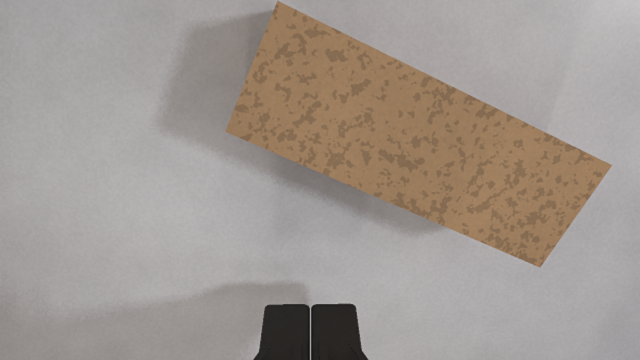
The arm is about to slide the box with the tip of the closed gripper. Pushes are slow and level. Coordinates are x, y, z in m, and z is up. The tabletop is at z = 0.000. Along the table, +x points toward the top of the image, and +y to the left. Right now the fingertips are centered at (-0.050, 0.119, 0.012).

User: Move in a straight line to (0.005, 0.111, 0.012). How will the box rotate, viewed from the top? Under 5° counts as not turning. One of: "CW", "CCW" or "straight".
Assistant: CW

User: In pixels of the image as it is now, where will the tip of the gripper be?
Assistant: (352, 66)

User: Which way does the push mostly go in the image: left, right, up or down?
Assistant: up

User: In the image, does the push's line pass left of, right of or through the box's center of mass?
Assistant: Left of it
